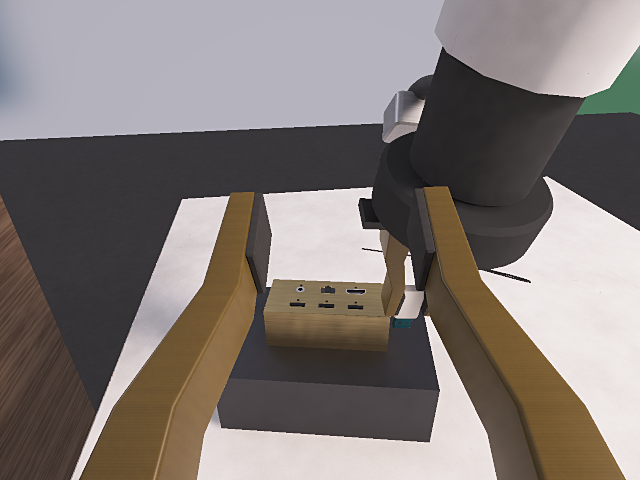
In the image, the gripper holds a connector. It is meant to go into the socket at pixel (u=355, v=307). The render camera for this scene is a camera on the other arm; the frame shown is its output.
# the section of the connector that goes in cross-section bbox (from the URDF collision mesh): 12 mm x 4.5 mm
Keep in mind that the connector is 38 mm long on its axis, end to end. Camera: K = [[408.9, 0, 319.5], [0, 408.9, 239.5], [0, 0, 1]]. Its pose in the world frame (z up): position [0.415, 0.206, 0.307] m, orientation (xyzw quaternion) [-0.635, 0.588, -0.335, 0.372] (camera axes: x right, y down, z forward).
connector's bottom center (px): (400, 325)
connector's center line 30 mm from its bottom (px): (410, 296)
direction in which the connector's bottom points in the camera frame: [-0.10, 0.79, 0.61]
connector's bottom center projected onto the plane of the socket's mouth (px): (400, 327)
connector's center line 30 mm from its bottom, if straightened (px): (404, 292)
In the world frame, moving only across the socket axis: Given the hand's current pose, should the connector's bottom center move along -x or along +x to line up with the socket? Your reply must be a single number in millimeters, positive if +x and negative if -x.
20.0
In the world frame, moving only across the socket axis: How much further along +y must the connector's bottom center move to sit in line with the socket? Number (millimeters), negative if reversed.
32.0
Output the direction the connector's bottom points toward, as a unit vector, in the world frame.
[0.13, 0.12, -0.98]
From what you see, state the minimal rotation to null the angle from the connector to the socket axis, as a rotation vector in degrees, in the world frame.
[-7, 7, 0]
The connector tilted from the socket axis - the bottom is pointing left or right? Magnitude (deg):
left, 8°
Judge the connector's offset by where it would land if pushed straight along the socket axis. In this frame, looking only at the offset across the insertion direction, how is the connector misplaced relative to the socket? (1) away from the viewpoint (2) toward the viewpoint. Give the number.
2
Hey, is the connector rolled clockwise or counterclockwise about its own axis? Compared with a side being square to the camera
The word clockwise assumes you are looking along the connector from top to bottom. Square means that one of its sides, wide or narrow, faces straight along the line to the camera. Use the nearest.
counterclockwise
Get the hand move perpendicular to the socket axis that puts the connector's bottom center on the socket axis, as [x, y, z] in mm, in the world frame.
[20.0, 32.0, 0.0]
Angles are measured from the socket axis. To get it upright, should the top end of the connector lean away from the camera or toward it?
away
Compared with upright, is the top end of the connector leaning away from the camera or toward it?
toward
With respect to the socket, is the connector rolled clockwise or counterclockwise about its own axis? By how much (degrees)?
counterclockwise, 10°
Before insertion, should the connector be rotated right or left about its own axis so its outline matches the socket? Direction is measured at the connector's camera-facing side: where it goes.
left
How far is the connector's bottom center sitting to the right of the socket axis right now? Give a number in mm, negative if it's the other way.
33.6
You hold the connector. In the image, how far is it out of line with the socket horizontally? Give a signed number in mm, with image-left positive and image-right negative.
-33.6 mm
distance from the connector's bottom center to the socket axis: 37.7 mm
